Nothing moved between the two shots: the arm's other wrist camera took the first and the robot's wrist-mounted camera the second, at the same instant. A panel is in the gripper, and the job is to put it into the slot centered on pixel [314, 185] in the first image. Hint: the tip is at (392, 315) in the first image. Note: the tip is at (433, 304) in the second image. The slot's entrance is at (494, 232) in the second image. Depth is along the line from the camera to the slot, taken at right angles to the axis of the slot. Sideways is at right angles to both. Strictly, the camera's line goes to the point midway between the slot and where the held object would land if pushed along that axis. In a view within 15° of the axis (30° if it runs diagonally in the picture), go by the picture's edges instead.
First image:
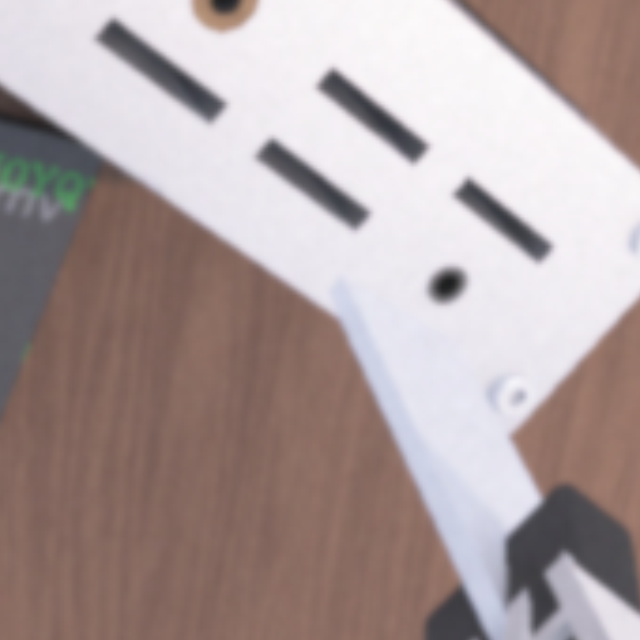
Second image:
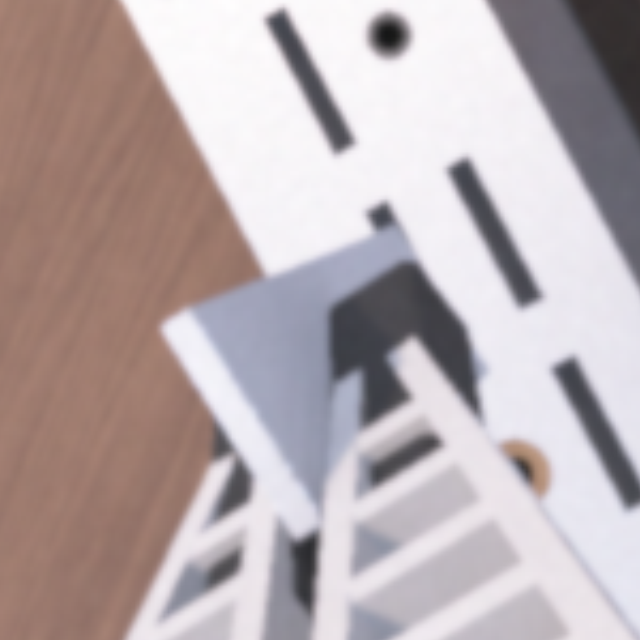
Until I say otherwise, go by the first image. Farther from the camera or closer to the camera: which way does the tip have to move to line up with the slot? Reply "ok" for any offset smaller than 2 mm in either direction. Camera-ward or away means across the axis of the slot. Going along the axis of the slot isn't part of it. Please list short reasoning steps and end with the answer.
The first image: tip at (392, 315), slot at (314, 185)
The second image: tip at (433, 304), slot at (494, 232)
Let g be the gap along the axis, d the offset away from the first image's camera, and s the offset to the right in the first image
s ≈ -2.1 mm
In the first image it looks 17.0 mm out along the axis: 0.56 g + 0.83 d + 0.01 s = 17.0
In the second image it looks 3.9 mm across the axis (down is positive): -0.98 d - 0.21 s = 3.9
Solving: g = 35.6 mm, d = -3.5 mm
Final answer: farther

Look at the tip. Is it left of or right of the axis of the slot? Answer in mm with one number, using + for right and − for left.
-2.1

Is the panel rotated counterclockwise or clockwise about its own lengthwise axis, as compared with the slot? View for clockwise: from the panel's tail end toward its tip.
counterclockwise

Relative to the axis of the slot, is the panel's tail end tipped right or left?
left
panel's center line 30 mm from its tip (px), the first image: (477, 483)
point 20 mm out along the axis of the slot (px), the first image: (372, 260)
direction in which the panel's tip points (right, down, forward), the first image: [-0.31, -0.61, 0.73]
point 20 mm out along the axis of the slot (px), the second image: (447, 256)
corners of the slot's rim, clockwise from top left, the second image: (442, 167), (468, 153), (545, 298), (519, 312)
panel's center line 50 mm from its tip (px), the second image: (329, 369)
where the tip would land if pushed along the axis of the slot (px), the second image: (518, 257)
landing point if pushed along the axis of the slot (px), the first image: (287, 177)

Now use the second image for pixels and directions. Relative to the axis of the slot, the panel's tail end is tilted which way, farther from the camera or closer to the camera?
closer

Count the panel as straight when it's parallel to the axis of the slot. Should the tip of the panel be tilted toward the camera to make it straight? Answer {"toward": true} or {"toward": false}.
{"toward": true}
